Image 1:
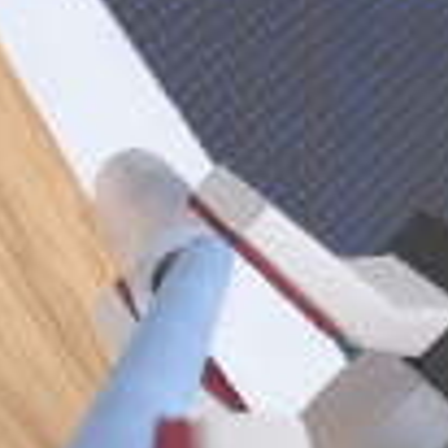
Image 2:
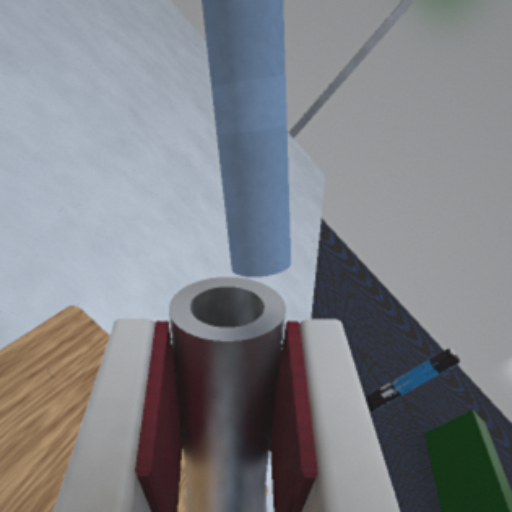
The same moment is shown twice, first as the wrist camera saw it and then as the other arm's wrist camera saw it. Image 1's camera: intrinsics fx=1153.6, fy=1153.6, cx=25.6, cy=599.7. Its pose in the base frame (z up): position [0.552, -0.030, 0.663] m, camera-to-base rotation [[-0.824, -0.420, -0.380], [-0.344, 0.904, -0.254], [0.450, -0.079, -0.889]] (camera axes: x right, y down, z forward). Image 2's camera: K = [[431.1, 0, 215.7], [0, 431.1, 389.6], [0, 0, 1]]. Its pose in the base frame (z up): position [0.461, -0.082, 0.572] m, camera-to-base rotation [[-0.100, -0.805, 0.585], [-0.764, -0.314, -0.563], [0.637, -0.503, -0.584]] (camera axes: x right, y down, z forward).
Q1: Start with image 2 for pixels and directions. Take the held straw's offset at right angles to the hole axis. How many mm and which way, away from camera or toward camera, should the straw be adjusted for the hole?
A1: 1 mm toward the camera.

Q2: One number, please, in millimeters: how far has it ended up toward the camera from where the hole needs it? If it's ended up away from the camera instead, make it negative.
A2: -1 mm

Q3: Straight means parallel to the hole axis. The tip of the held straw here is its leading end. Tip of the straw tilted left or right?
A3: Right

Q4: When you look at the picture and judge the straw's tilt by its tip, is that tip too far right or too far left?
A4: The tip is too far right.

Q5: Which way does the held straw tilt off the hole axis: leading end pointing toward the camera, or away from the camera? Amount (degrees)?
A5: toward, 8 degrees

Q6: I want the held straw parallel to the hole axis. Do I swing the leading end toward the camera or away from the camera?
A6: away
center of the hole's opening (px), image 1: [185, 283]
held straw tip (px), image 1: [206, 261]
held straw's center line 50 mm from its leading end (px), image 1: [162, 361]
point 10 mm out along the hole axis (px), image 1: [194, 299]
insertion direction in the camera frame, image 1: [0.02, -0.43, 0.90]
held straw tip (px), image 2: [261, 265]
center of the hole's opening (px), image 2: [227, 305]
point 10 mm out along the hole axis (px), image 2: [227, 219]
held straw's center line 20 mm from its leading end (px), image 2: [244, 31]
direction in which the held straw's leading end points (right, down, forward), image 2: [0.13, 0.81, 0.57]
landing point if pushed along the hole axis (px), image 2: [258, 302]
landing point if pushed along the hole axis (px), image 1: [201, 255]

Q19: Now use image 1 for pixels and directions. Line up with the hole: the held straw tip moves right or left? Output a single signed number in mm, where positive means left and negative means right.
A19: 2

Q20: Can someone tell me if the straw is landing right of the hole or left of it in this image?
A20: It's landing right of it.
